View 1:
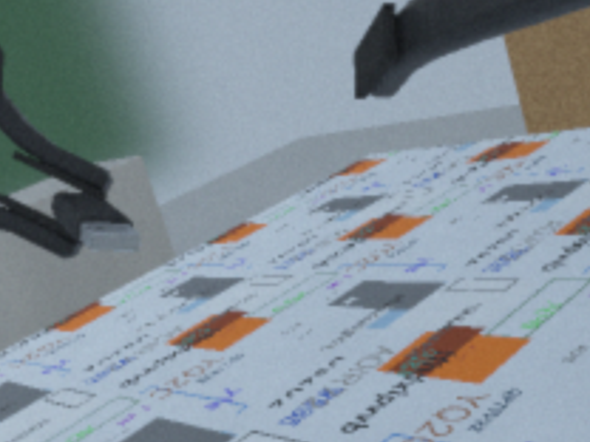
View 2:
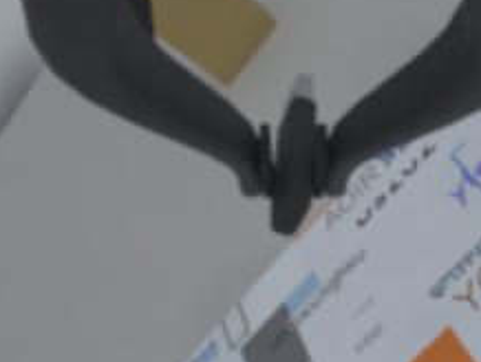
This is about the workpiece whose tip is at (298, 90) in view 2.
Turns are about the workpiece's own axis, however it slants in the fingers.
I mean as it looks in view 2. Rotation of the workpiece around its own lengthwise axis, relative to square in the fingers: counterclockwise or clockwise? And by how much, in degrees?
Clockwise, 21.1°

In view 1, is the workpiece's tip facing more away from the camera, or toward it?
Toward

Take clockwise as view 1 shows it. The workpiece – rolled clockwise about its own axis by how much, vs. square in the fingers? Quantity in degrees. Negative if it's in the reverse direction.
-21.1

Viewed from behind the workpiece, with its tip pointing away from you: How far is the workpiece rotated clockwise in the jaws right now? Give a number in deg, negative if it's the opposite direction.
21.1

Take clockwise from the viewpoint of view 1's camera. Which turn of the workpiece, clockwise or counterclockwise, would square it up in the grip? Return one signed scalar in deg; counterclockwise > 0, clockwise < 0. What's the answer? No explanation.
-21.1
